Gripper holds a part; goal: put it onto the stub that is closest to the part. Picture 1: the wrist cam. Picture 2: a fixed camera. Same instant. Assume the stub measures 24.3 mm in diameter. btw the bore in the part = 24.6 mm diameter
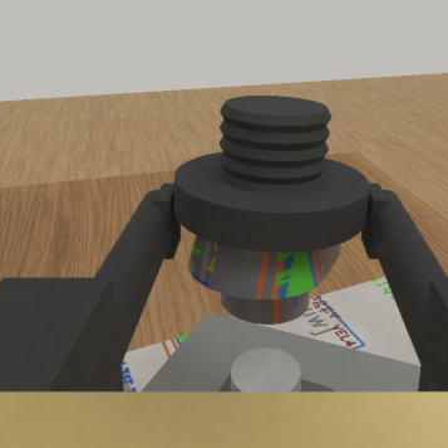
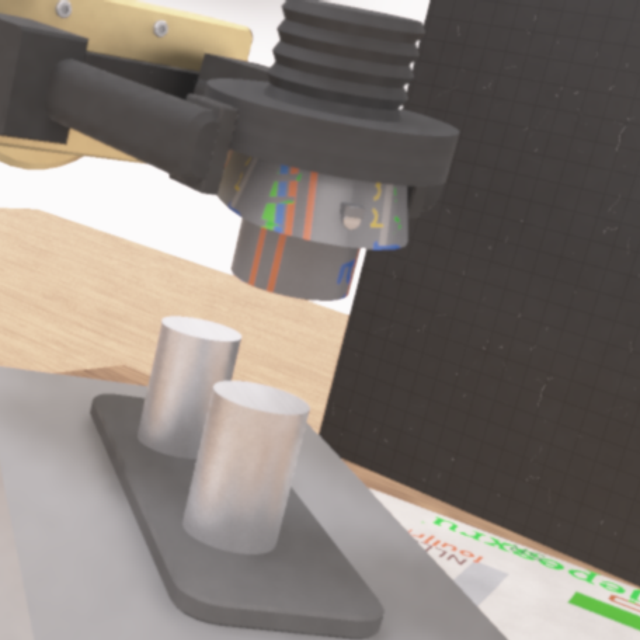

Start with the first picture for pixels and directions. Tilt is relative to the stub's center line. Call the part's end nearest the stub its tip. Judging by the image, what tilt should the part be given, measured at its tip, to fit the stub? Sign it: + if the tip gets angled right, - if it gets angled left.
3°
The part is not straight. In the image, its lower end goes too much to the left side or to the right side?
left
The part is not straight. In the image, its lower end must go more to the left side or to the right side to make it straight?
right
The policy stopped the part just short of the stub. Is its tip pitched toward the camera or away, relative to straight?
Its tip is pitched toward the camera.
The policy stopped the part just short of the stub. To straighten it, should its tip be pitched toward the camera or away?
Its tip should be pitched away from the camera.
